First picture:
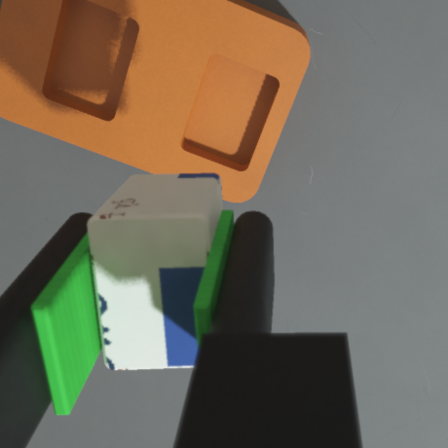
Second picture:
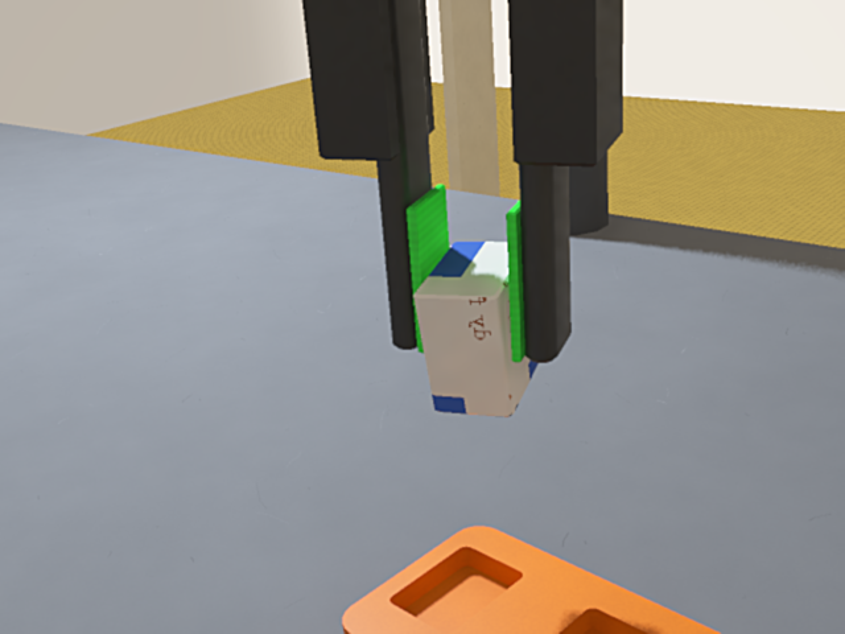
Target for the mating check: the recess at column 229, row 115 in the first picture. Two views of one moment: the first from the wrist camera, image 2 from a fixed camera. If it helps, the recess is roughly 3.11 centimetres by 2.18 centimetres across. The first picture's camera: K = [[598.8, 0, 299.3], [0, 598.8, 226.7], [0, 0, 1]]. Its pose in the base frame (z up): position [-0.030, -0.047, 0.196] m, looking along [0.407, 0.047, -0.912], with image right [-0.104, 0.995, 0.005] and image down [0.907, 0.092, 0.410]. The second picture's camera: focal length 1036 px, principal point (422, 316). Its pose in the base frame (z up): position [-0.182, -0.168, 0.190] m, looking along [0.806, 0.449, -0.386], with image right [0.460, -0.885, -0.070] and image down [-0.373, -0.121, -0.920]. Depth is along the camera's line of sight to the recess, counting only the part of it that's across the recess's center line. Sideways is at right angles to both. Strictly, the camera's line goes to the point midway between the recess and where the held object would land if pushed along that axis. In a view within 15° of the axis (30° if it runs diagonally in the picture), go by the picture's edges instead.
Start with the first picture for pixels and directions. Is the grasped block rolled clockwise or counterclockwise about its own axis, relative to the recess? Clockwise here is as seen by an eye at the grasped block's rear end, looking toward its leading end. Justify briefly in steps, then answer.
Across its leading end, its midline runs from (137, 238) to (221, 235)
Matched to the recess, that would run from (138, 222) to (219, 250)
So it's rolled about 23° counterclockwise
Final answer: Counterclockwise
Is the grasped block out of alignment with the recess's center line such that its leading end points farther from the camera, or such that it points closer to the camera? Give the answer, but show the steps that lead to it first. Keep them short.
If it were straight, the grasped block would be seen about 27° from end-on
It's seen about 20° from end-on
Its rear end leans 27 - 20 = 7° closer to the camera, so its leading end points farther from the camera
Final answer: Farther
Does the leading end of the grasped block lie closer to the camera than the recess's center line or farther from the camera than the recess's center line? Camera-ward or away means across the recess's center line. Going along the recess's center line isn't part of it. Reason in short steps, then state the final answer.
The first picture: leading end at (179, 236), recess at (229, 115)
The second picture: leading end at (490, 383), recess at (457, 587)
Let g be the gap along the axis, d the offset away from the first picture's camera, and s the offset to the right in the first picture
s ≈ 0.5 mm
In the first picture it looks 29.7 mm out along the axis: 0.26 g + 0.97 d = 29.7
In the second picture it looks 49.1 mm out along the axis: 0.79 g + 0.41 d + 0.45 s = 49.1
Solving: g = 53.4 mm, d = 16.3 mm
Final answer: Farther
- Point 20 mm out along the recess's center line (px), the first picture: (221, 132)
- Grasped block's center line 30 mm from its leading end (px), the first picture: (156, 290)
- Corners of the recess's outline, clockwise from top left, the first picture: (211, 50), (282, 80), (245, 173), (178, 148)
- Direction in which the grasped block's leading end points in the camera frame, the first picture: [-0.05, -0.31, 0.95]
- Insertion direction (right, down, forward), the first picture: [-0.01, -0.41, 0.91]
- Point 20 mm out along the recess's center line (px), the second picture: (452, 522)
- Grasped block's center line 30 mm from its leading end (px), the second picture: (474, 277)
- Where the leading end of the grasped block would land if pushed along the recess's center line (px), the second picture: (498, 557)
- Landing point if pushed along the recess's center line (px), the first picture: (210, 164)
